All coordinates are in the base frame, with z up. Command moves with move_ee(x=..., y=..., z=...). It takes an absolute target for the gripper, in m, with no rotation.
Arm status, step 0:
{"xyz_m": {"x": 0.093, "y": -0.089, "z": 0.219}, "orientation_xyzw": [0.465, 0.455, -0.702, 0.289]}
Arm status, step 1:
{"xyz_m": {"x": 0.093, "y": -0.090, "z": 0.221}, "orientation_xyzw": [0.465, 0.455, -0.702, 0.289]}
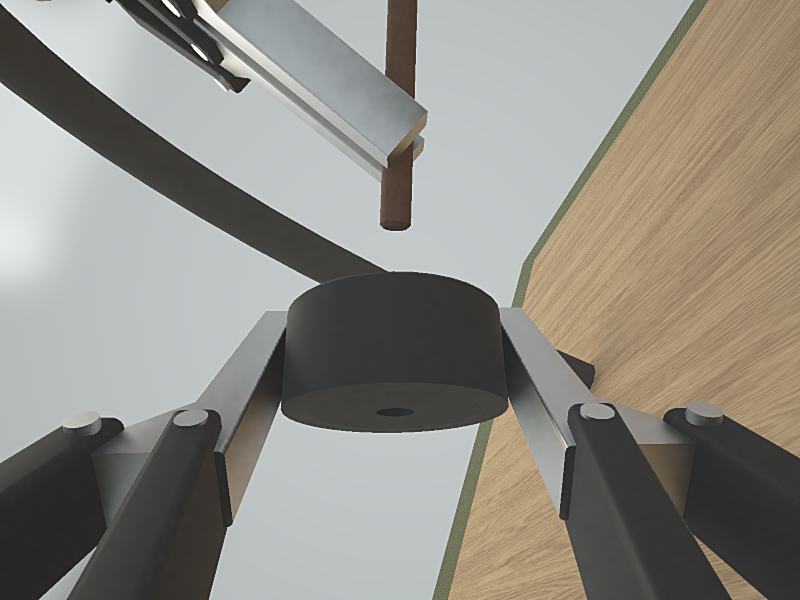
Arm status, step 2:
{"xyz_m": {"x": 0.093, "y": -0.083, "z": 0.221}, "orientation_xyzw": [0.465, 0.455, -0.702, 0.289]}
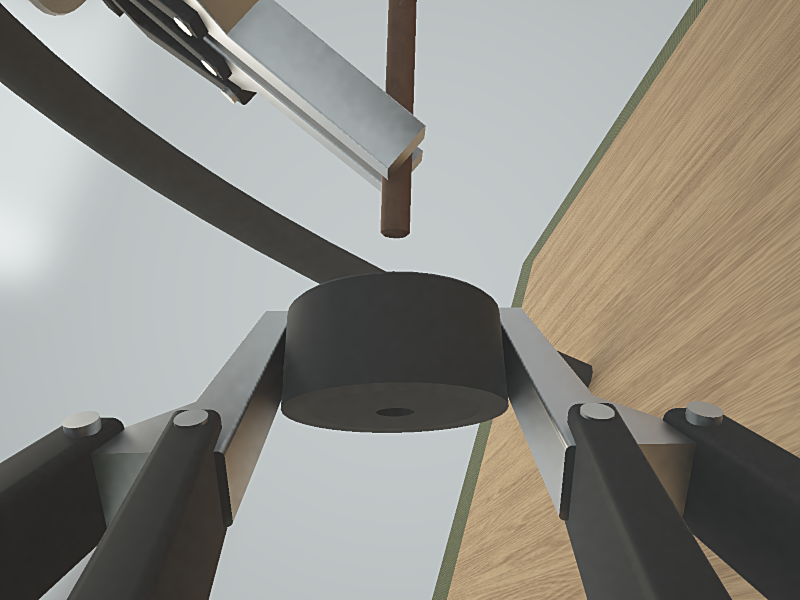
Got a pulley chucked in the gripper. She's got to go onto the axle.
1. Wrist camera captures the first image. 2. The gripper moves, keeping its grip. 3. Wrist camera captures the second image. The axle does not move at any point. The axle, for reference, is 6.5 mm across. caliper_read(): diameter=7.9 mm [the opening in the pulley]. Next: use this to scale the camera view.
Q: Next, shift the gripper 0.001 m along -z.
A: move_ee(x=0.093, y=-0.083, z=0.220)
